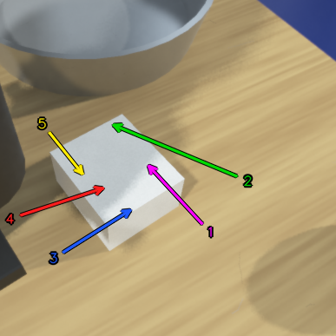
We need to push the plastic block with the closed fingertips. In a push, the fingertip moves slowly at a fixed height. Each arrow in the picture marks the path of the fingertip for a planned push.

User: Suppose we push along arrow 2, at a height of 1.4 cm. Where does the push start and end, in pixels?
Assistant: From (236, 176) to (114, 125)

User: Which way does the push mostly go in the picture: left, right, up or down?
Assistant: left

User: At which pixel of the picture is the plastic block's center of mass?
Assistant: (116, 179)

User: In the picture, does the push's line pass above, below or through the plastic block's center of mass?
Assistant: Above it

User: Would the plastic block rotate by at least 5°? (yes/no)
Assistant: yes
